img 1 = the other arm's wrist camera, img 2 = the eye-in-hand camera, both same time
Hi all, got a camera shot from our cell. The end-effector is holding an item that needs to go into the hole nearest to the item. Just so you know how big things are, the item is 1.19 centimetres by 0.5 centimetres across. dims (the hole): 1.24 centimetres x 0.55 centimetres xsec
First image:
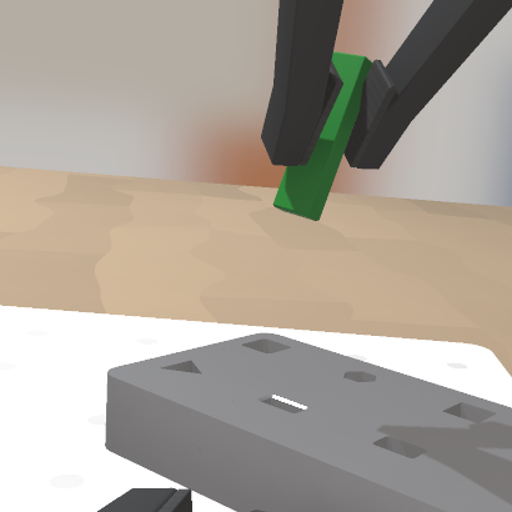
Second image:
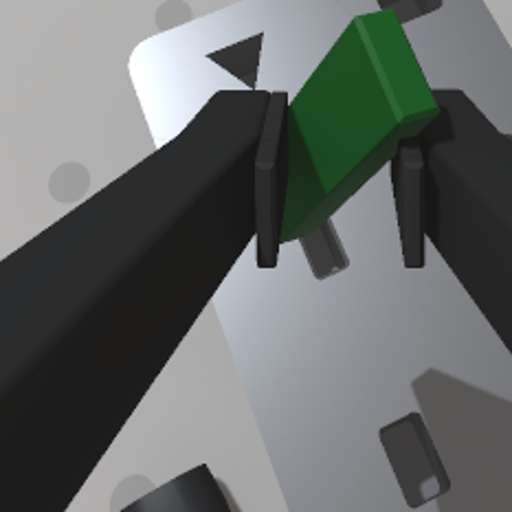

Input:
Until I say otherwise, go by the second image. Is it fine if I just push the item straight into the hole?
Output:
No. Tilt the item's top 19° left and 4° down in the image, pivoting on its tip. Twist it 2° counterclockwise, as seen from its top. Move the item 4.9 mm right and 7.1 mm up in the image. Then guide it straight in.

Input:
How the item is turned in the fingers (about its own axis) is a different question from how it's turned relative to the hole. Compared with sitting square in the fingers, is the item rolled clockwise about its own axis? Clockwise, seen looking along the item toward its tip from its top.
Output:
No
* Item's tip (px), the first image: [295, 214]
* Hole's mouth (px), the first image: [282, 403]
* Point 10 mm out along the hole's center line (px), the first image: [285, 368]
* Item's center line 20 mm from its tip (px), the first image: [323, 137]
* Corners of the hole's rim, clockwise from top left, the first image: [258, 399], [271, 395], [306, 407], [293, 412]
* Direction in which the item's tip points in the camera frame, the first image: [-0.34, 0.94, 0.02]
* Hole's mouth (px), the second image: [318, 237]
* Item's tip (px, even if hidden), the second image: [279, 196]
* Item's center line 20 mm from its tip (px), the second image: [329, 139]
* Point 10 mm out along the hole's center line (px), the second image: [318, 223]
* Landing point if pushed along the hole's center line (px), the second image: [291, 279]
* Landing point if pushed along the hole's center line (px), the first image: [277, 415]
